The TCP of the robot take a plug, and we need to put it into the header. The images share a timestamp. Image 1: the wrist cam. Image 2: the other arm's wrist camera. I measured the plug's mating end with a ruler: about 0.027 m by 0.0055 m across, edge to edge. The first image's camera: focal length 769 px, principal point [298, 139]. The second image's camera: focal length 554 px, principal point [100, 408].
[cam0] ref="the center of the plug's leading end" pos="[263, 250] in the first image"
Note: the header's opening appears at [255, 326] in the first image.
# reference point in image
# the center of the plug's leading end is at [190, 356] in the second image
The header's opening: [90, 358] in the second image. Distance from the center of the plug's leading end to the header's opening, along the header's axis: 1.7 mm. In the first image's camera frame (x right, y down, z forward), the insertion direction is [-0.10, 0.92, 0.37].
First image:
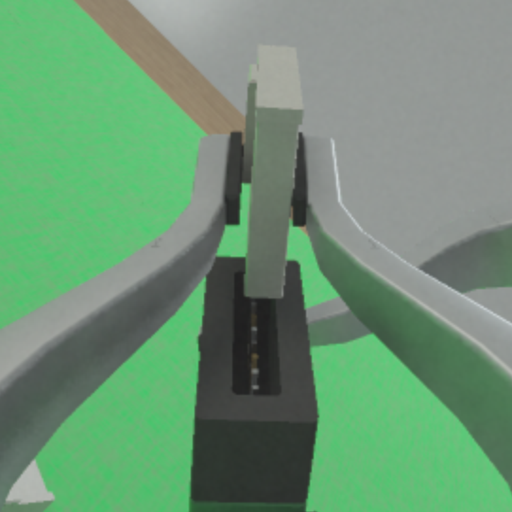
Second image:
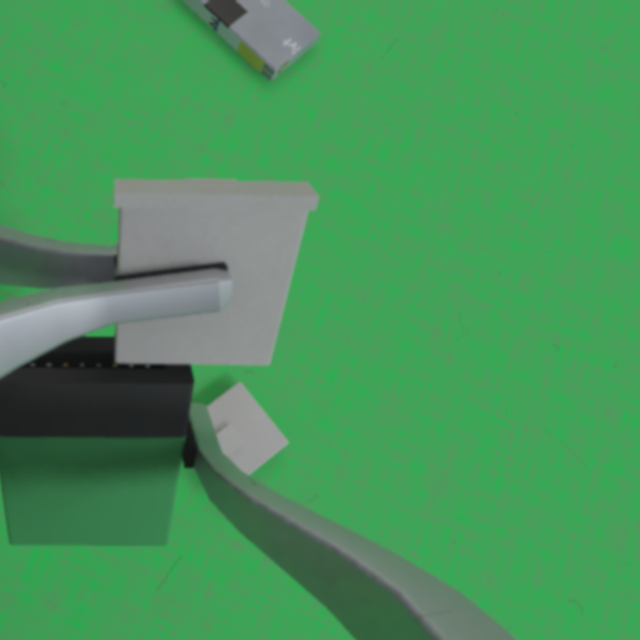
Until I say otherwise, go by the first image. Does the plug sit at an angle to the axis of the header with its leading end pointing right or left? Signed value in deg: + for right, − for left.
+1
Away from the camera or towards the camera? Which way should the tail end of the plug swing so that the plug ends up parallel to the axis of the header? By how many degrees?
away, 1°
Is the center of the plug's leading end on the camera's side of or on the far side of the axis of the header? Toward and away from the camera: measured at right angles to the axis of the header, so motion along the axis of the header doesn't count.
far side
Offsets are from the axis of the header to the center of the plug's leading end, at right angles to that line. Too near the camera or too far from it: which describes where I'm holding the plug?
Too far from it.
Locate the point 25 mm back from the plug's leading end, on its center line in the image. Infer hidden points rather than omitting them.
[275, 101]
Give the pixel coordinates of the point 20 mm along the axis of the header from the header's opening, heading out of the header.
[267, 196]
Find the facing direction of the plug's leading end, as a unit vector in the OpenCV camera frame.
[-0.09, 0.92, 0.38]
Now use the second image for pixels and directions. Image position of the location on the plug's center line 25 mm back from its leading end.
[209, 217]
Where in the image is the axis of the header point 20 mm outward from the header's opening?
[91, 254]
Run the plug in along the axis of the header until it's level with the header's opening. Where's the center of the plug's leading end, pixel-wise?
[189, 363]
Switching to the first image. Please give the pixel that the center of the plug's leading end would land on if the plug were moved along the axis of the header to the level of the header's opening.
[262, 259]
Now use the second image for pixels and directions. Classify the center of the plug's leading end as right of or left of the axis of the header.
right
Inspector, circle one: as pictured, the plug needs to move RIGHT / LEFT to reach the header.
Left
